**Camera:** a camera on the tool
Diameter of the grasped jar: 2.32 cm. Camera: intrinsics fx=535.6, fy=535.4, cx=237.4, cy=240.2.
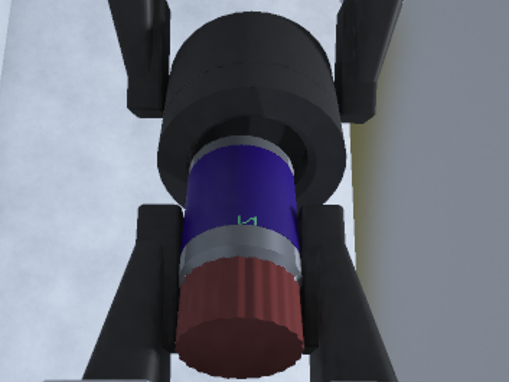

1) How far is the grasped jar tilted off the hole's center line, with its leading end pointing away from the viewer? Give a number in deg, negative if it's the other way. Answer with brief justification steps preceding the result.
Leading end at (241, 170)
30 mm back along its center line: (240, 278)
If it were straight, that would be at (240, 278)
The difference has a component of 0.0 px away from the viewer
At about 3.09 px/mm, that's 0.0 / 3.09 = 0.0 mm
Its back end leans asin(0.0 / 30) = 0° that way
Answer: 0
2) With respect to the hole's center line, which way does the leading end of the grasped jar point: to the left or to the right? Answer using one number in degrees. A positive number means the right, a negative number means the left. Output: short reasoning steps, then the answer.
Leading end at (241, 170)
30 mm back along its center line: (240, 278)
If it were straight, that would be at (240, 278)
The difference has a component of 0.0 px to the right
At about 5.27 px/mm, that's 0.0 / 5.27 = 0.0 mm
Its back end leans asin(0.0 / 30) = 0° that way
Answer: 0
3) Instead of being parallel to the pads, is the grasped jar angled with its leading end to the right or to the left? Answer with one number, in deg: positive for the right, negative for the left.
0
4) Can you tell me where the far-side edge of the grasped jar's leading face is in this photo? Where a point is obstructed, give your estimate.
(241, 199)
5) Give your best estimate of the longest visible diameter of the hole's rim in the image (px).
114 px
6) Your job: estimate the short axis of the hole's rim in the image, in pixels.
85 px
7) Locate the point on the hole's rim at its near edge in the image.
(251, 121)
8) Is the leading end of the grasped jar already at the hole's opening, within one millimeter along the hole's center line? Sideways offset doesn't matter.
Yes
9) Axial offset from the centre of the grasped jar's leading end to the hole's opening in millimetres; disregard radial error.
0.3 mm
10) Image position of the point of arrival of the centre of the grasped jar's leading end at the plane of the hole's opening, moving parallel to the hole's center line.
(241, 169)
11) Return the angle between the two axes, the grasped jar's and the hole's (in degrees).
0 degrees
